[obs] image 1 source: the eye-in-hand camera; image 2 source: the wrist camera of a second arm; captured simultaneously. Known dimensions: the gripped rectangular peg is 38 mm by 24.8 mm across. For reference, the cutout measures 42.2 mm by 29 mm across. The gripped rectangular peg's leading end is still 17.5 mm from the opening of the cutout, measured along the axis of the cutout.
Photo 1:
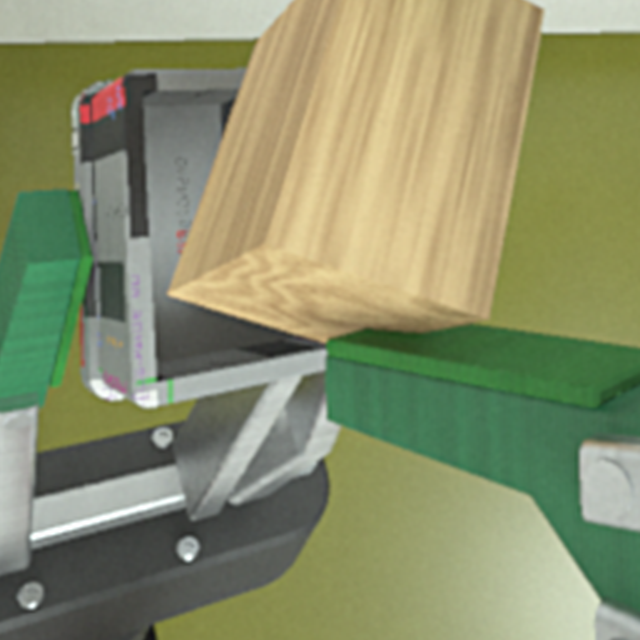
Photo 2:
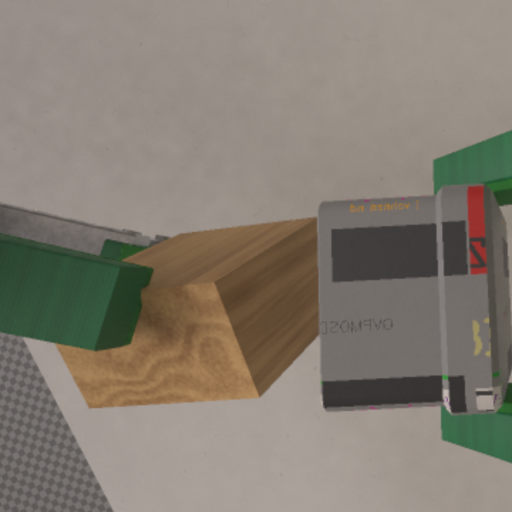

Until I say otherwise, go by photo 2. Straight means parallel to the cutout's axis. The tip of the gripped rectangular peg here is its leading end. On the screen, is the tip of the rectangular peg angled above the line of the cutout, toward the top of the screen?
Yes

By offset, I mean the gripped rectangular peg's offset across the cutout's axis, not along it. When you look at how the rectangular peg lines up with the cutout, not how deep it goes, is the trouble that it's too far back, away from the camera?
Yes

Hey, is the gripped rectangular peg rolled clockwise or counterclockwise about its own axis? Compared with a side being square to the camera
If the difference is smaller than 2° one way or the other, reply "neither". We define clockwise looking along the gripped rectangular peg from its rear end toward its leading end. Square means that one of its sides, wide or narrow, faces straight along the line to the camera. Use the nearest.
Clockwise

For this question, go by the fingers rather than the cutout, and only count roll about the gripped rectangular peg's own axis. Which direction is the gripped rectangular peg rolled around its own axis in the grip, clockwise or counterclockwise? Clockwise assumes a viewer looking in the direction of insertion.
Clockwise

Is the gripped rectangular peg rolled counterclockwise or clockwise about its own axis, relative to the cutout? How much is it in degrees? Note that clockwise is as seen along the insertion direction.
Clockwise, 25°

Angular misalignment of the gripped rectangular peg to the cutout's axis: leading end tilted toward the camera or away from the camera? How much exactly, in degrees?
Toward, 9°

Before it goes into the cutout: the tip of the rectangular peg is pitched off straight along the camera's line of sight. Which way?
Toward the lens
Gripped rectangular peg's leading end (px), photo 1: (298, 187)
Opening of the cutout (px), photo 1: (244, 223)
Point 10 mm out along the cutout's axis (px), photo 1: (268, 221)
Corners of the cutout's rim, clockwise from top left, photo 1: (143, 90), (320, 87), (339, 346), (156, 382)
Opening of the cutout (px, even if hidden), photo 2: (365, 301)
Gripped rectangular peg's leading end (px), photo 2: (292, 296)
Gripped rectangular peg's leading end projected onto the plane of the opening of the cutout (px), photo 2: (372, 292)
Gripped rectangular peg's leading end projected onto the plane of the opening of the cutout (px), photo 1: (254, 194)

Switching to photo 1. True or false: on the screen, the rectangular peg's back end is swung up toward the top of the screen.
True

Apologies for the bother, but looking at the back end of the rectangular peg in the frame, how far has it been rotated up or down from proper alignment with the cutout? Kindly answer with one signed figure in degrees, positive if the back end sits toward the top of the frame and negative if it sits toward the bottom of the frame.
+9°

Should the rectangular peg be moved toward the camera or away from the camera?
toward the camera

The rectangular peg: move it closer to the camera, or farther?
Closer
